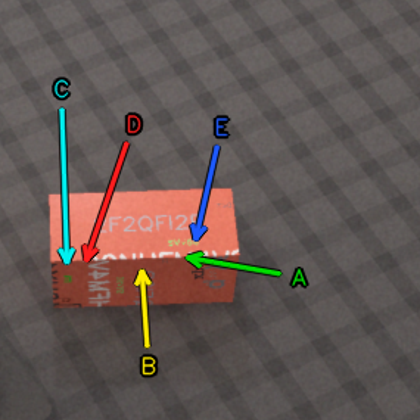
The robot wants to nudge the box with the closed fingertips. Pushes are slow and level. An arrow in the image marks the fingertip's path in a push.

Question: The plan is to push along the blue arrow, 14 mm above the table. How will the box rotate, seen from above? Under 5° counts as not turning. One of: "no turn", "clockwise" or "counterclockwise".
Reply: clockwise
